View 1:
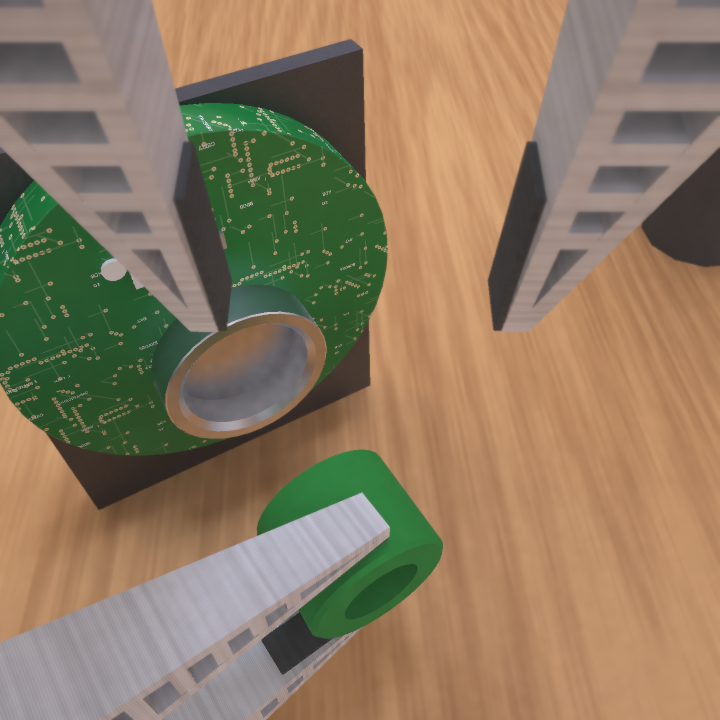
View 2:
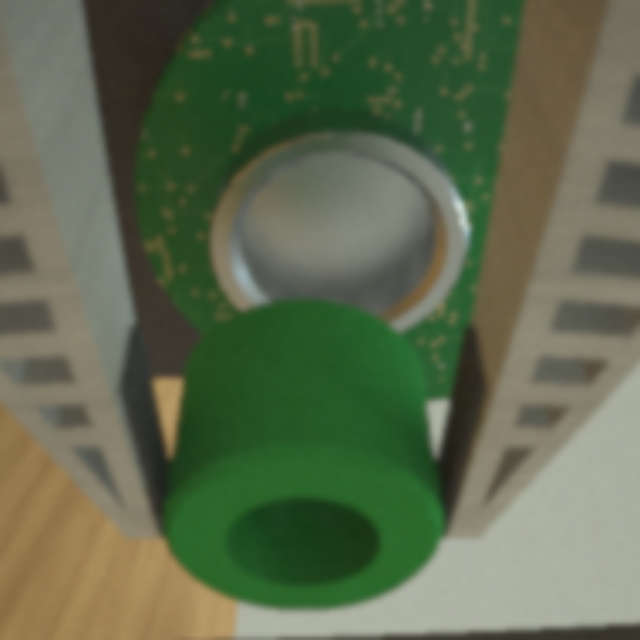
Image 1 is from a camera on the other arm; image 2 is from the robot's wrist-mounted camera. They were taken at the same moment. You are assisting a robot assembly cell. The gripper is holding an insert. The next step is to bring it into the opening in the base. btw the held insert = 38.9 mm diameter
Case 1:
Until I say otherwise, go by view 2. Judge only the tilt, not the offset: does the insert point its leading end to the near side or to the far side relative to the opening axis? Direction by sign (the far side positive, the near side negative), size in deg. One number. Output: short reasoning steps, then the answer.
If it were straight, the insert would be seen about 42° from end-on
It's seen about 44° from end-on
Its rear end leans 44 - 42 = 2° to the far side, so its leading end points to the near side
Final answer: -2

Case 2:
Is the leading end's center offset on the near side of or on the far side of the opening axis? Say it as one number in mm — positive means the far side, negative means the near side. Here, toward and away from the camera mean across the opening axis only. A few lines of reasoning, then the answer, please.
View 2: leading end at (303, 393), opening at (339, 249)
View 1: leading end at (322, 499), opening at (250, 380)
Let g be the gap along the axis, d the offset away from view 2's camera, and s the offset to the right in view 2
s ≈ -8.2 mm
In view 2 it looks 22.4 mm out along the axis: 0.52 g + 0.85 d + 0.04 s = 22.4
In view 1 it looks 37.5 mm out along the axis: 0.79 g + 0.08 d - 0.61 s = 37.5
Solving: g = 41.0 mm, d = 1.7 mm
Final answer: 1.7

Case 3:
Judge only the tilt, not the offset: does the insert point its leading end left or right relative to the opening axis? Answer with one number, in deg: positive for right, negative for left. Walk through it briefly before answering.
Leading end at (303, 393)
20 mm back along its center line: (303, 490)
If it were straight, that would be at (306, 486)
The difference has a component of 3.6 px left
At about 6.96 px/mm, that's 3.6 / 6.96 = 0.5 mm
Its rear end leans asin(0.5 / 20) = 1° that way, so its leading end points right
Final answer: 1
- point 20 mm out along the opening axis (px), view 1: (279, 429)
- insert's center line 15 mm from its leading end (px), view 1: (351, 544)
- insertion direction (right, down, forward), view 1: [-0.49, -0.66, 0.57]
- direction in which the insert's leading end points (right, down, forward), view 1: [-0.53, -0.66, 0.54]
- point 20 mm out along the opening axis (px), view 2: (346, 306)
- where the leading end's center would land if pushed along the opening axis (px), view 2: (298, 258)
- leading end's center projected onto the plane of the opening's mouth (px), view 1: (260, 394)
